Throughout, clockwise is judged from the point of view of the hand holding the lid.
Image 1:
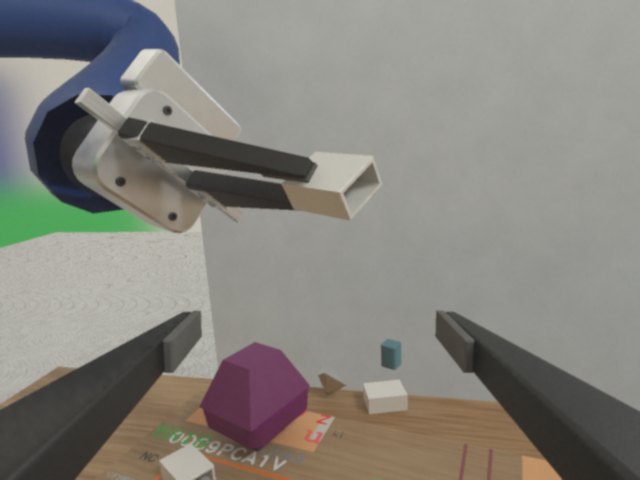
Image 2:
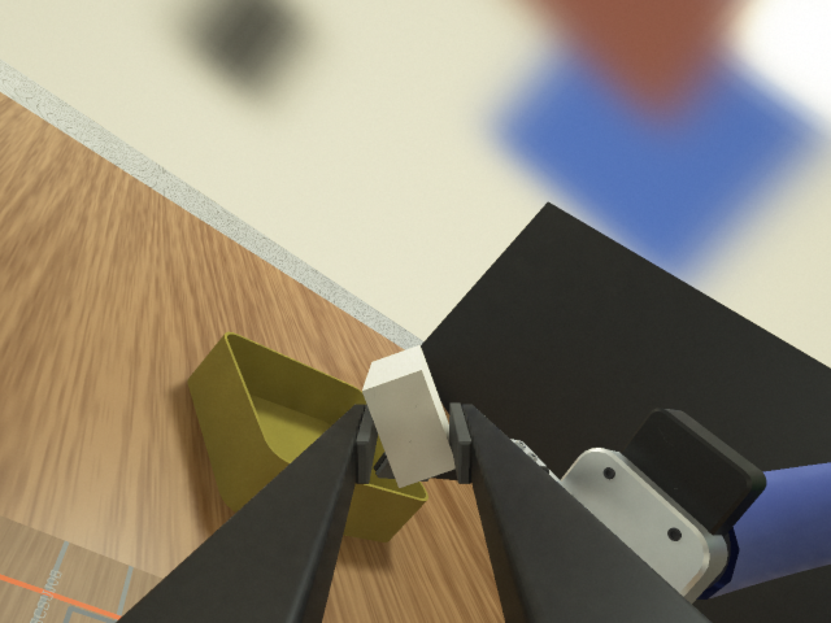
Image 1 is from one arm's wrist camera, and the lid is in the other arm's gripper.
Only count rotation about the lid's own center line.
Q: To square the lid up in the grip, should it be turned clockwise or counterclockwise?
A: Clockwise
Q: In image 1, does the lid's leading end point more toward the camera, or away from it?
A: Toward
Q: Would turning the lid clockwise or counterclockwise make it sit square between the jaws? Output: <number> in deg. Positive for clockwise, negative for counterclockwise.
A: 20
